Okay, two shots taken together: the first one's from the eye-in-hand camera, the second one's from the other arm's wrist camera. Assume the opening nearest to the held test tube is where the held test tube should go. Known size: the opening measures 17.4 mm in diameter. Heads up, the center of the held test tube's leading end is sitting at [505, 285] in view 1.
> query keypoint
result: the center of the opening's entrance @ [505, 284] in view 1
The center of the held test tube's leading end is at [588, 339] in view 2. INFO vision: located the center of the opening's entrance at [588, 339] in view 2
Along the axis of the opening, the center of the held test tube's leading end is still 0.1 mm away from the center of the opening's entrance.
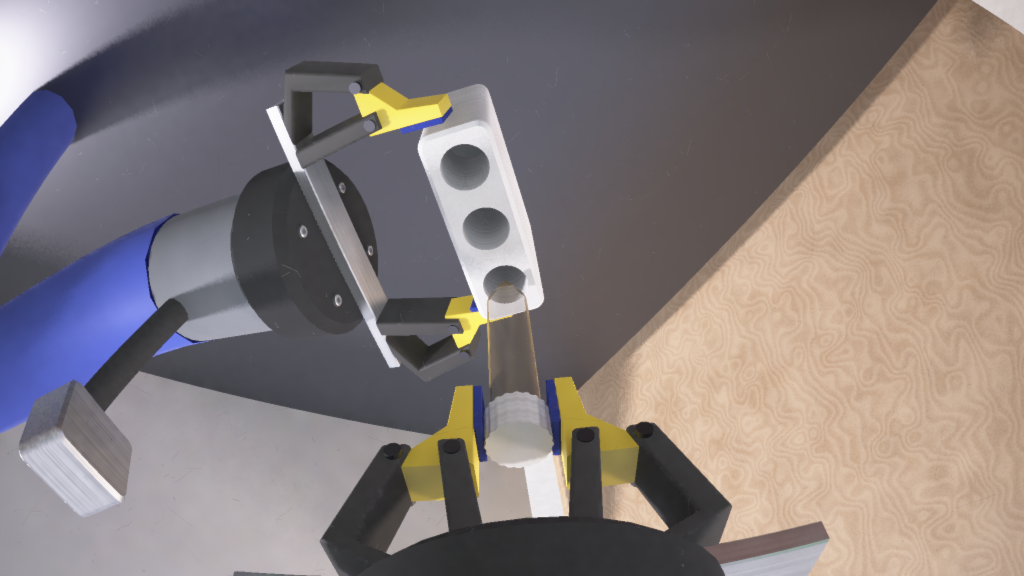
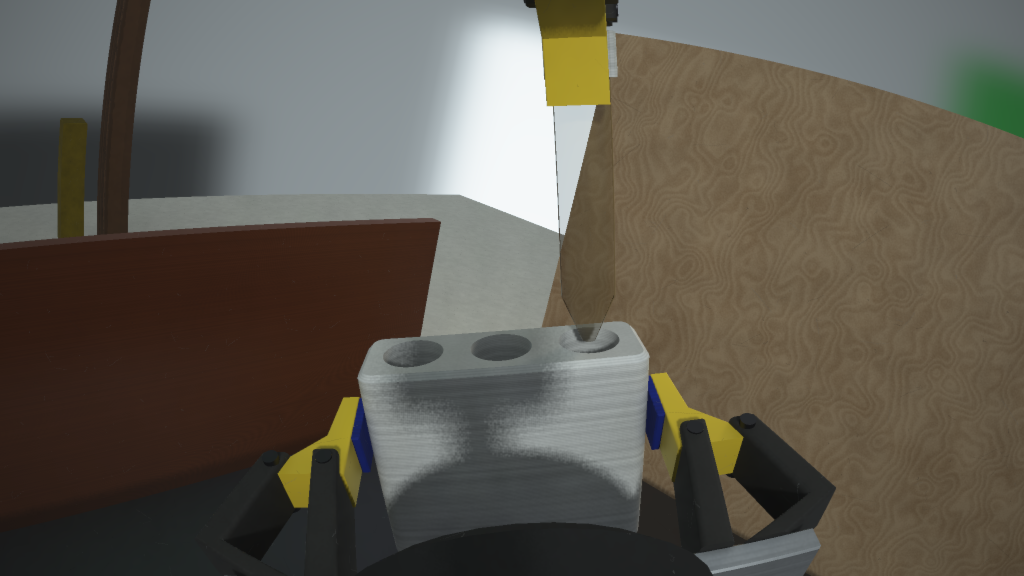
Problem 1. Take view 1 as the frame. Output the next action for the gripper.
It's lined up and straight, so push it straight in.
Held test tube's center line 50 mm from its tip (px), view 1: [512, 368]
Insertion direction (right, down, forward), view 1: [-0.05, -0.52, 0.85]
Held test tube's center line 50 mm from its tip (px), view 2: [584, 161]
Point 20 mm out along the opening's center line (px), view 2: [587, 272]
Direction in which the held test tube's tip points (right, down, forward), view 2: [0.06, 0.94, 0.34]
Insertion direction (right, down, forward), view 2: [0.06, 0.94, 0.34]
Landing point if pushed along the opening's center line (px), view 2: [588, 339]
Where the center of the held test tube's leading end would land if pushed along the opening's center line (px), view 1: [505, 284]
